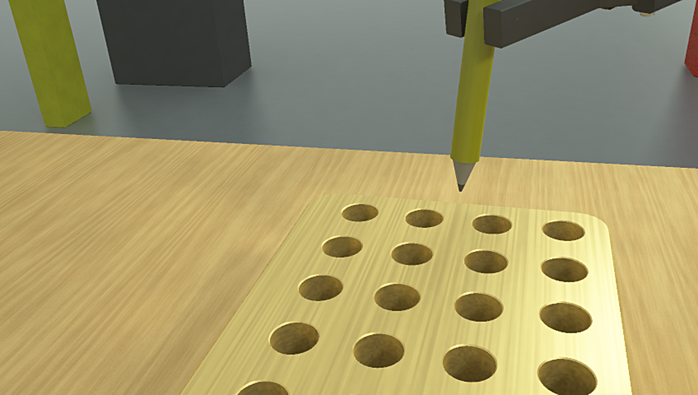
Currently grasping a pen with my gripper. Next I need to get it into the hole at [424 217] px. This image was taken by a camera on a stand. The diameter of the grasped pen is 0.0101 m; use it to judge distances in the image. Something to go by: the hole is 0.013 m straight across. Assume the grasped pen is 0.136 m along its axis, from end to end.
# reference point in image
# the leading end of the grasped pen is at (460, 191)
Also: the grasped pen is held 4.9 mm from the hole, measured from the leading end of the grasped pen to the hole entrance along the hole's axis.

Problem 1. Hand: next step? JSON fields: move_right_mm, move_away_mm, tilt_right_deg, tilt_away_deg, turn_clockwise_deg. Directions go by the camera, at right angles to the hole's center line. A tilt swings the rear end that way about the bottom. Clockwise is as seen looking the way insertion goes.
{"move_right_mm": -12.4, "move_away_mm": -10.8, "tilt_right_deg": -5, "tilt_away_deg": -6, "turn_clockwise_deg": 0}
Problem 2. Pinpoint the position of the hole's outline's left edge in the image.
(405, 217)
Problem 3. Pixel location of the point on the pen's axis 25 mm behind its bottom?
(469, 123)
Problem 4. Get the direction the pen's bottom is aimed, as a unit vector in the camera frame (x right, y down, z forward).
[-0.05, 0.92, 0.38]
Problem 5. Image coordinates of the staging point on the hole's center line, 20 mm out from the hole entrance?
(424, 165)
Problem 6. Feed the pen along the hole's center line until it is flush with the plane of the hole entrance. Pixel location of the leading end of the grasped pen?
(460, 203)
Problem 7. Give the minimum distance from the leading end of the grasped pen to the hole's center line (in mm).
16.5
